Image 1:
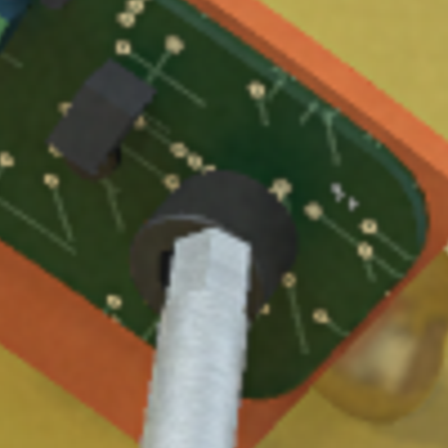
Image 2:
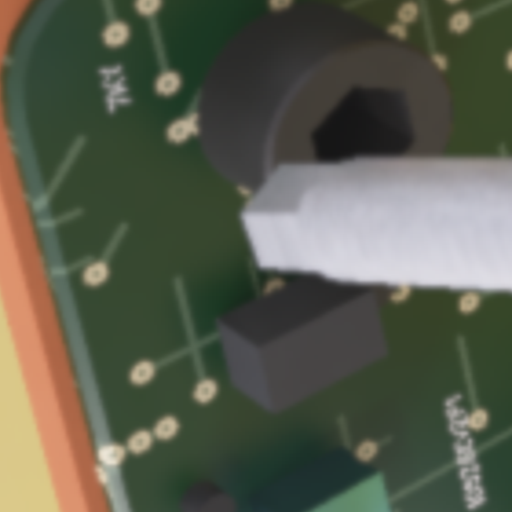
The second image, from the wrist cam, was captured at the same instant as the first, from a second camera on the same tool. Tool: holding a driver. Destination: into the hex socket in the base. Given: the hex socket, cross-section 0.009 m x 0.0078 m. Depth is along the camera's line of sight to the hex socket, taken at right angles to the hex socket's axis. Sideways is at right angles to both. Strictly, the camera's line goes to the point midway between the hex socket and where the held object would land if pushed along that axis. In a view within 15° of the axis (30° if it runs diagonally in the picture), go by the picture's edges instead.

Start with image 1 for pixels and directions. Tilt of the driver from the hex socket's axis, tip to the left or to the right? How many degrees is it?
left, 19°
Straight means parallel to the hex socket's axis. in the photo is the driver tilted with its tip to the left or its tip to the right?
left
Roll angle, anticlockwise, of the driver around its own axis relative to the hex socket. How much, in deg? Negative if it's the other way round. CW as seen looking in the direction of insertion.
-2
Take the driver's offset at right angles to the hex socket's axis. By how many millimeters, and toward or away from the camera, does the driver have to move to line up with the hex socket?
9.0 mm away from the camera.
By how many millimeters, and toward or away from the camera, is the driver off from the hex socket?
9.0 mm toward the camera.
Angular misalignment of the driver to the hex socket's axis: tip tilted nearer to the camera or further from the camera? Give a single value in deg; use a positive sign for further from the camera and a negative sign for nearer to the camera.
-1
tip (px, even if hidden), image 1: (213, 254)
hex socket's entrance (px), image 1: (194, 277)
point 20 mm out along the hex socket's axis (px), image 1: (118, 375)
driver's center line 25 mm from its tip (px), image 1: (189, 432)
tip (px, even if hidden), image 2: (295, 218)
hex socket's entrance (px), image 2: (363, 137)
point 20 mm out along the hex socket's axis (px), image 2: (505, 220)
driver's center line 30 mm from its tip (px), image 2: (486, 223)
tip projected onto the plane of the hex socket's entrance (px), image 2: (251, 190)
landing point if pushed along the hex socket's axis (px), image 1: (236, 225)
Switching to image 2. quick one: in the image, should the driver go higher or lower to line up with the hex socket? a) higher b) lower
a
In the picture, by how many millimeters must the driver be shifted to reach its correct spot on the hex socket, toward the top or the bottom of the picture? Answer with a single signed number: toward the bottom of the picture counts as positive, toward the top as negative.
-7.3 mm
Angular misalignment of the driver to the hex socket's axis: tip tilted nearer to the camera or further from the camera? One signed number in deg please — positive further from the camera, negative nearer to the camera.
15
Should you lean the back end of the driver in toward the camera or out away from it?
away
